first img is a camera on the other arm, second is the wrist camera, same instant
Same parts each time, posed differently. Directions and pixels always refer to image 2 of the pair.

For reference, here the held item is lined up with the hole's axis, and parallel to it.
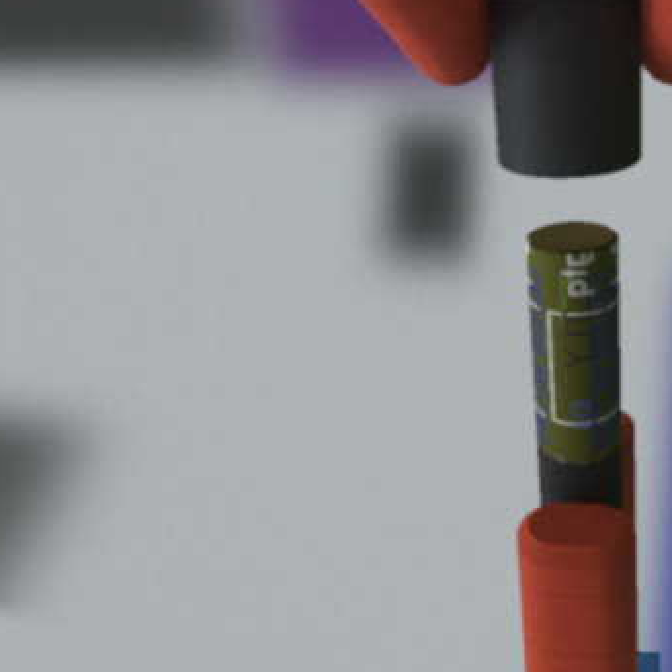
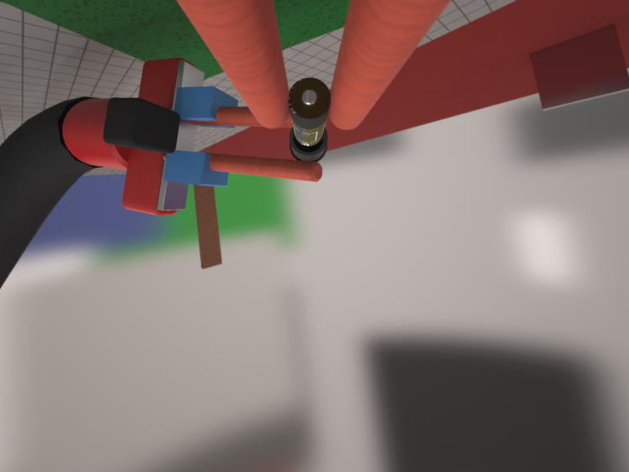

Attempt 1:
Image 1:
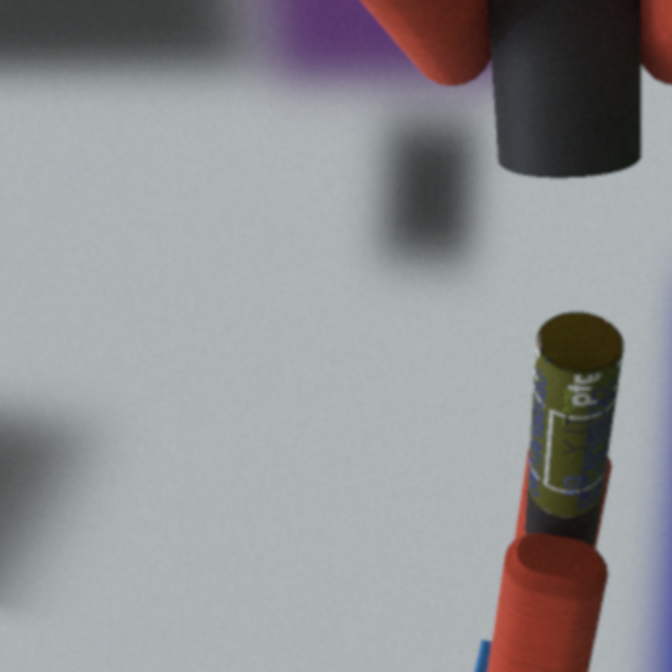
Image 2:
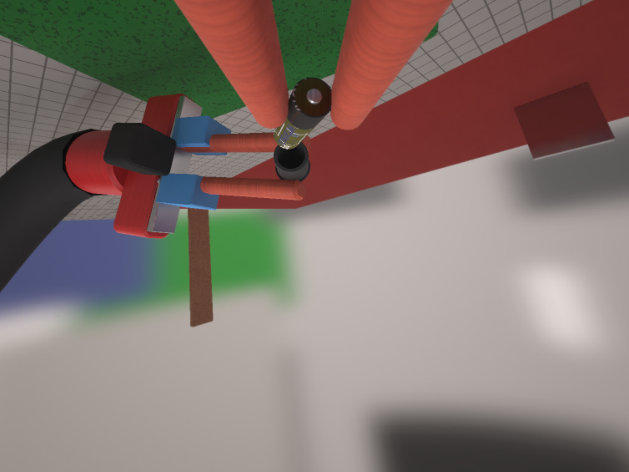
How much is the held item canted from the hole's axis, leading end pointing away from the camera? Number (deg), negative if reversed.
10
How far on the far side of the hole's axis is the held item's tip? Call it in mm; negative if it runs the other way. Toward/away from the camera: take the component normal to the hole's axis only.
0.7
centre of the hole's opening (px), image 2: (290, 155)

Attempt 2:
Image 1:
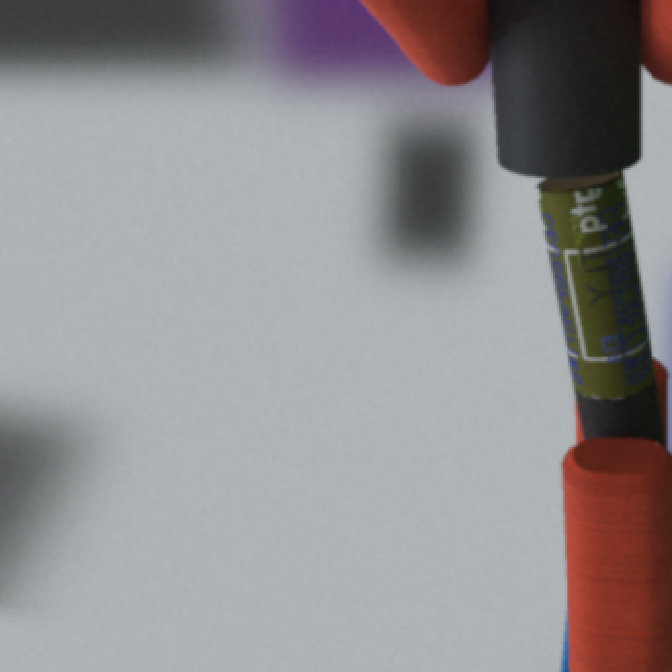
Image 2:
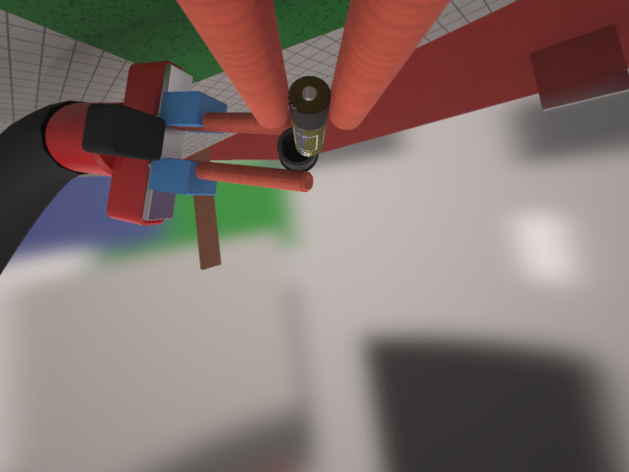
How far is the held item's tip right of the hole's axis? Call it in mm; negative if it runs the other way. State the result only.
6.3
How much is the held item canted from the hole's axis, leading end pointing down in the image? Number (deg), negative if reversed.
8
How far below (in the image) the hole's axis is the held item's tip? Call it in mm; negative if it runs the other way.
-0.7
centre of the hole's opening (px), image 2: (297, 146)
